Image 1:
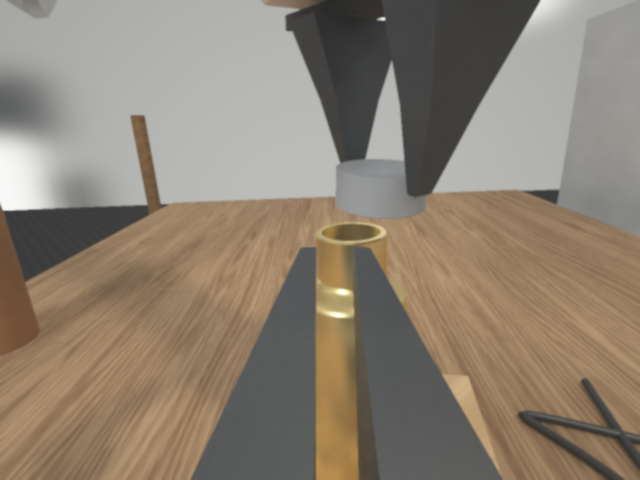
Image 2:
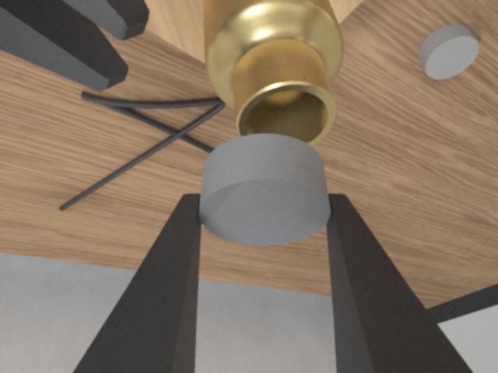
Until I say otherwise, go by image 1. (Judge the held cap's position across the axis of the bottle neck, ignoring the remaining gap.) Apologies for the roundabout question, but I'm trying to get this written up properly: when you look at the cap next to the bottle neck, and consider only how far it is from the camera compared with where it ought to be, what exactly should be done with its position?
Move it farther from the camera
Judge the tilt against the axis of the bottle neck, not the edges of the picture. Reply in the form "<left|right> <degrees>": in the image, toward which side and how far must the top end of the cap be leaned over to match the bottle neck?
left 3.1
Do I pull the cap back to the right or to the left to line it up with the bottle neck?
left
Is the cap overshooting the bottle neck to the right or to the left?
right
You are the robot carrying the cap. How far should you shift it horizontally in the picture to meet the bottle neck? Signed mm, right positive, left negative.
-10.4 mm
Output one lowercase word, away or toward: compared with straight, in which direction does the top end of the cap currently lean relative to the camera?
toward
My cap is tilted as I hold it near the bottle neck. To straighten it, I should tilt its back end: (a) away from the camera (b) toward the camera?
a
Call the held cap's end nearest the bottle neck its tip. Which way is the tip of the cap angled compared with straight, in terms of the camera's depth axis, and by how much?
Away from the camera, 4.1°
